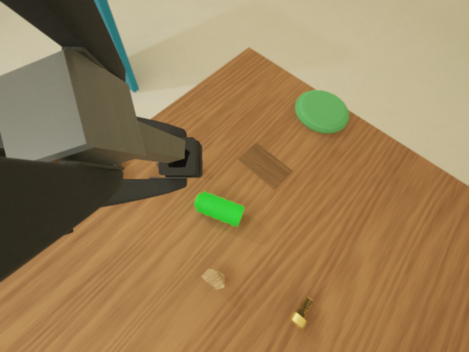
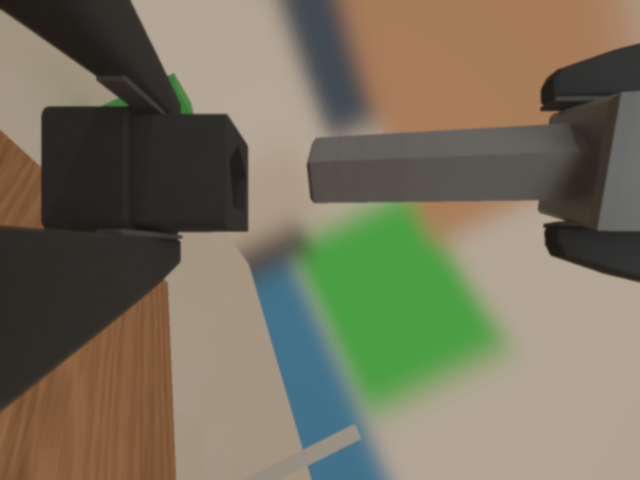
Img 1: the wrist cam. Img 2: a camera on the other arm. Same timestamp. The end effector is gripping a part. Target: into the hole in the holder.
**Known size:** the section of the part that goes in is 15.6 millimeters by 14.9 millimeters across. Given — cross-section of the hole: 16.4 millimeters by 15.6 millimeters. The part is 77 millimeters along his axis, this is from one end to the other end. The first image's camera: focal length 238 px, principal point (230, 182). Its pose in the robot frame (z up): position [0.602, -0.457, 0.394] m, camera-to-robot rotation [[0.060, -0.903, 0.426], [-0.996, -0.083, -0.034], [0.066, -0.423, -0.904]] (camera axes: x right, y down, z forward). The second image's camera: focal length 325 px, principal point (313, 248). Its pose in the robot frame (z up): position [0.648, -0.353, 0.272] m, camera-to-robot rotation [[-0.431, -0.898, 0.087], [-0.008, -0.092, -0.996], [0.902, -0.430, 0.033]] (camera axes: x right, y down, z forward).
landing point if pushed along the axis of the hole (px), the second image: (240, 173)
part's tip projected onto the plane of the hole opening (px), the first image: (179, 152)
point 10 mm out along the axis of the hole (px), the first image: (173, 154)
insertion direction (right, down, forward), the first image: [-0.03, -0.01, 1.00]
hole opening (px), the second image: (238, 180)
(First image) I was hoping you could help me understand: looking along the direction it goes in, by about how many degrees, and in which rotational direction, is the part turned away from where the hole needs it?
14° counterclockwise
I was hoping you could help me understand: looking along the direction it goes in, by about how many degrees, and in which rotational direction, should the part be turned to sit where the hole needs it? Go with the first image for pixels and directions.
14° clockwise
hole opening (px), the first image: (176, 156)
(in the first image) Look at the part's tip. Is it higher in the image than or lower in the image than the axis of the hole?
higher
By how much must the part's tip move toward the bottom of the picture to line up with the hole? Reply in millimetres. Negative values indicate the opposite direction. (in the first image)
2.0
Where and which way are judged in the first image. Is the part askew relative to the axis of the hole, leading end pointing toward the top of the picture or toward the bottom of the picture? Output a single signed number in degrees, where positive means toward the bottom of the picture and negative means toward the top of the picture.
-1
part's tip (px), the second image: (313, 173)
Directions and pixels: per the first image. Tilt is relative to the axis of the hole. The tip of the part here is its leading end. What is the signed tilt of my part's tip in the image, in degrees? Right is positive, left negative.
12°
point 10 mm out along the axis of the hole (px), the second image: (281, 180)
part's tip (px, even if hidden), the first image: (173, 149)
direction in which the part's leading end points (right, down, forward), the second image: [-0.98, -0.02, 0.21]
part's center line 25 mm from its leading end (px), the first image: (151, 142)
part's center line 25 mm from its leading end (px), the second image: (421, 170)
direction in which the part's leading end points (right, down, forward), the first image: [0.17, -0.03, 0.99]
